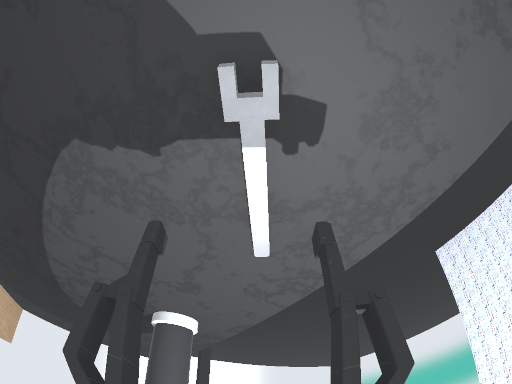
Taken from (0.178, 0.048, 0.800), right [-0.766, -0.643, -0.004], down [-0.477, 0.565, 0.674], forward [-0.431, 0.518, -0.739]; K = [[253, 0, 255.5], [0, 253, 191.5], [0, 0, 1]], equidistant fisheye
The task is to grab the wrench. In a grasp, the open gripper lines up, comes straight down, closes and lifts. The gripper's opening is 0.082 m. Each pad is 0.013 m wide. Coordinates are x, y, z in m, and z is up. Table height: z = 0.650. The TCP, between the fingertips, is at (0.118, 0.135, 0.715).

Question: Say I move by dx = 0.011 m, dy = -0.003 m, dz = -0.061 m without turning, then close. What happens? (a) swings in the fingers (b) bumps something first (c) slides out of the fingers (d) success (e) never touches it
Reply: d

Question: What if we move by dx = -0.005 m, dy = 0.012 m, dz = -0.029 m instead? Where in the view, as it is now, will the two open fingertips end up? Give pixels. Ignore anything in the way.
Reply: (175, 207) and (298, 207)

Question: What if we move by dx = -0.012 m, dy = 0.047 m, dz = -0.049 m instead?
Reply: (170, 215) and (269, 217)

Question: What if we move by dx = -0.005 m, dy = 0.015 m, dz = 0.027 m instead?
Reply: (152, 283) and (304, 288)

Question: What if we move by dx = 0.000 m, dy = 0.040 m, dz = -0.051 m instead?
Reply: (160, 203) and (263, 203)
